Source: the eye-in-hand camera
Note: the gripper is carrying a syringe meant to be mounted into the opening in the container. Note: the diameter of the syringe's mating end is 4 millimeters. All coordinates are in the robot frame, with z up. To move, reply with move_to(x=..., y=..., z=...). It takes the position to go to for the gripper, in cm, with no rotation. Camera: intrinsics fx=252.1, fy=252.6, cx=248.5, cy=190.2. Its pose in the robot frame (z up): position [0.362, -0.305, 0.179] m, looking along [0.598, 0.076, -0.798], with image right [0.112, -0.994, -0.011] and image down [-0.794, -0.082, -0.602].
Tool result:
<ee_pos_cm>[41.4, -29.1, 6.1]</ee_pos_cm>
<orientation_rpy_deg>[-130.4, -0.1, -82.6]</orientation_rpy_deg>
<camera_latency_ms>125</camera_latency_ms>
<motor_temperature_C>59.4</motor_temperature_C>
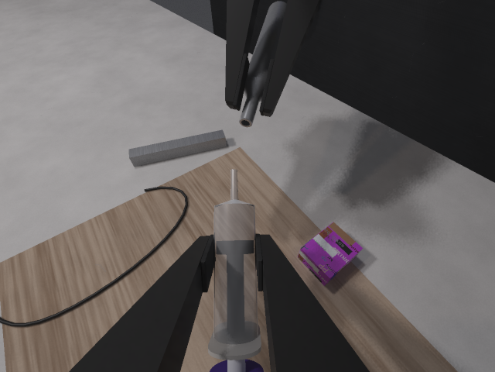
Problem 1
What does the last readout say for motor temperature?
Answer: 59.4 C
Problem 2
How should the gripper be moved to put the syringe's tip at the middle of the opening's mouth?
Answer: move_to(x=44.3, y=-29.4, z=6.8)
